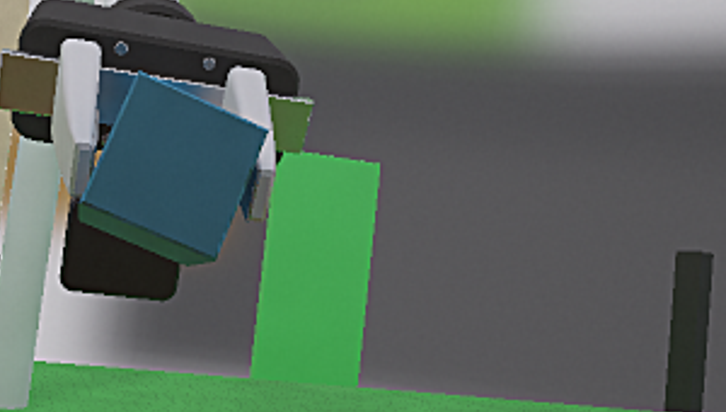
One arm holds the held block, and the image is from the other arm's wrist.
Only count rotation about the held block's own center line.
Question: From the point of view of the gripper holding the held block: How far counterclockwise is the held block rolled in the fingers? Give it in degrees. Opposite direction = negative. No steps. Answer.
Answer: 16
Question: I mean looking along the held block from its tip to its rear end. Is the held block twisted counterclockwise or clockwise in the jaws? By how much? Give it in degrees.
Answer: clockwise, 16 degrees
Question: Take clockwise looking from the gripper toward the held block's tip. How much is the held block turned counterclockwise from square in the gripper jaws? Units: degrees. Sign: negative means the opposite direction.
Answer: 16
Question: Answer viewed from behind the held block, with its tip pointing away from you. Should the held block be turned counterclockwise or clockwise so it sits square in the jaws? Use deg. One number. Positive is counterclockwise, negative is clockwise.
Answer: -16
